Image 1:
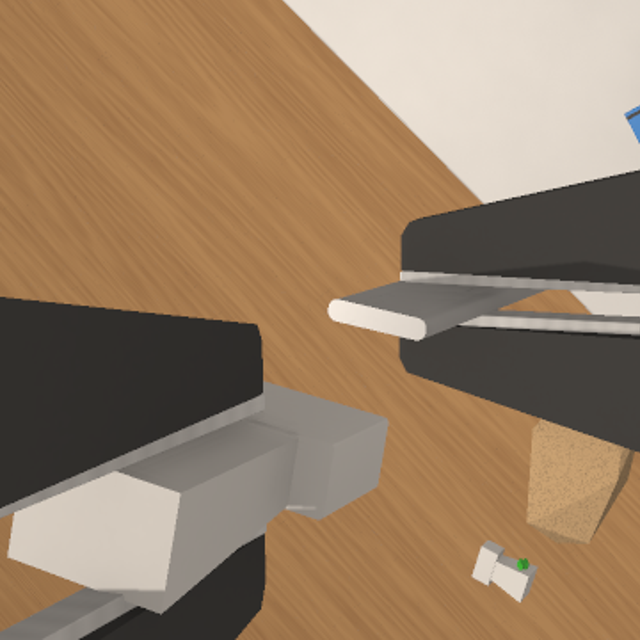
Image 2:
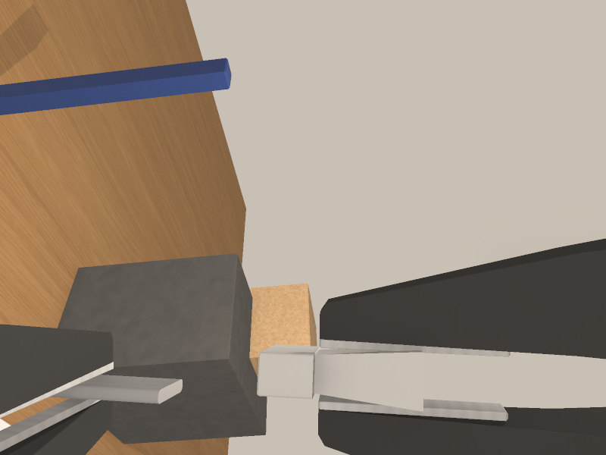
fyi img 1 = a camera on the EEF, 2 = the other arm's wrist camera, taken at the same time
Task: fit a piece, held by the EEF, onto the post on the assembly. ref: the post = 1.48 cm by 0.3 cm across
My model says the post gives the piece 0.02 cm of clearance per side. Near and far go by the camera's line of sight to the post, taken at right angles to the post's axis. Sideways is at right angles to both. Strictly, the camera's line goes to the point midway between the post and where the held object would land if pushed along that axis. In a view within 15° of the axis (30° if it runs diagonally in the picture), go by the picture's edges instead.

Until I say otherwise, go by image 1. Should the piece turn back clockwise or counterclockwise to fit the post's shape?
counterclockwise

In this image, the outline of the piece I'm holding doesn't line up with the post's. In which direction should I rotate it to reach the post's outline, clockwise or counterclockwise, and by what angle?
Counterclockwise, 2°.

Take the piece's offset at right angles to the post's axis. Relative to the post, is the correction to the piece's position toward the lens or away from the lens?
Away from the lens

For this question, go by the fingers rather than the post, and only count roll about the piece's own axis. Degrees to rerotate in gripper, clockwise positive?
-12°

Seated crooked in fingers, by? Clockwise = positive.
+12°

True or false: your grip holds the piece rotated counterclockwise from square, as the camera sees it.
False

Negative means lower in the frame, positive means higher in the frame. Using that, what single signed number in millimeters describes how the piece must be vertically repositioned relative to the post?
+9.4 mm

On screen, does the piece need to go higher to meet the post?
Yes
